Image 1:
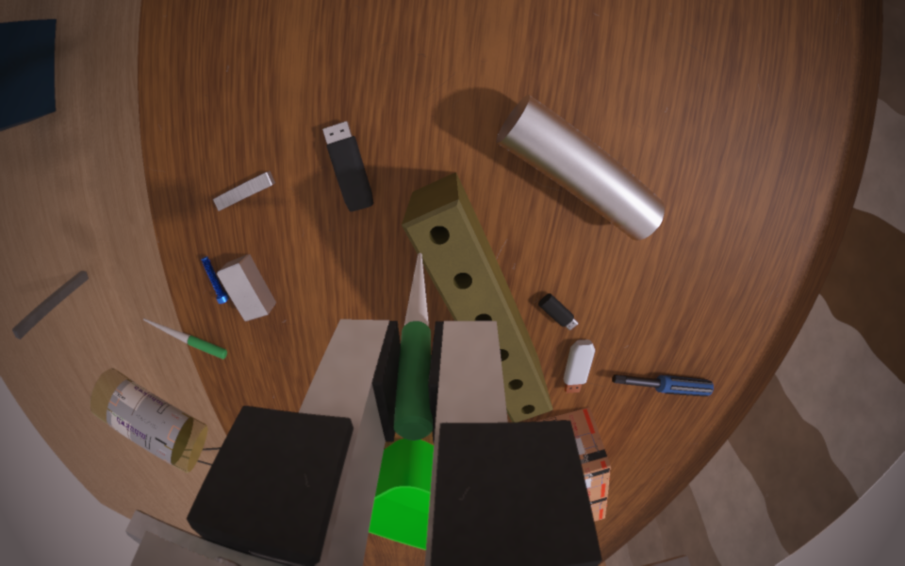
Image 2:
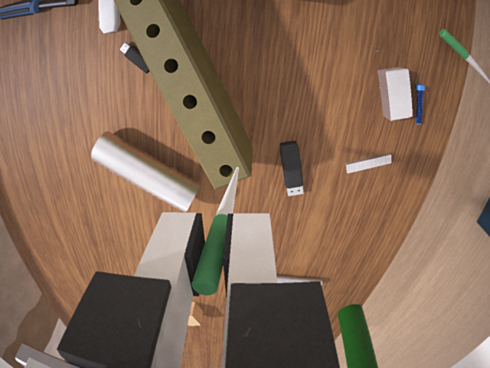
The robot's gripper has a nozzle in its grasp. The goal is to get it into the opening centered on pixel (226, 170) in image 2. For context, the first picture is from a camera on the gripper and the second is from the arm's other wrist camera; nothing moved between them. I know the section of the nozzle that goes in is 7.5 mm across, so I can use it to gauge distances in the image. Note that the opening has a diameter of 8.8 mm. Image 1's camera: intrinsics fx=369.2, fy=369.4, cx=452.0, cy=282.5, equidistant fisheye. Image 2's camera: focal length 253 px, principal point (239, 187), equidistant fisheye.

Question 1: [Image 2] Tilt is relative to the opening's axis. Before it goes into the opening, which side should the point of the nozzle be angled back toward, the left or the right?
It should be angled back toward the left.
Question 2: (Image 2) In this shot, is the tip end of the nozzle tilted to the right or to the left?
It's tilted to the right.
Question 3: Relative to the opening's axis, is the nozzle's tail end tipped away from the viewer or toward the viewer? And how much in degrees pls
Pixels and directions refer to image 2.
0.6° away
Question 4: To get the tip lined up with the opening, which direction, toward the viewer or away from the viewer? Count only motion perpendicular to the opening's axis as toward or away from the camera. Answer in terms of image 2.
away
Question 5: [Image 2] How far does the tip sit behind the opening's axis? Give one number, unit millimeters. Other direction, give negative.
-7
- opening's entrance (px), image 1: (439, 235)
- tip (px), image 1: (419, 254)
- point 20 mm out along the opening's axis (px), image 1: (438, 255)
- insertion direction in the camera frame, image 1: [-0.01, -0.49, 0.87]
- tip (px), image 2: (237, 168)
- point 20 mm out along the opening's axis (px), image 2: (222, 186)
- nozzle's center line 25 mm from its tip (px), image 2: (231, 188)
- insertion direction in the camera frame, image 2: [0.07, -0.49, 0.87]
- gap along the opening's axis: 7 mm
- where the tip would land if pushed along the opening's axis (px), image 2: (238, 163)
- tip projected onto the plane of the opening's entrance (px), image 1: (421, 247)
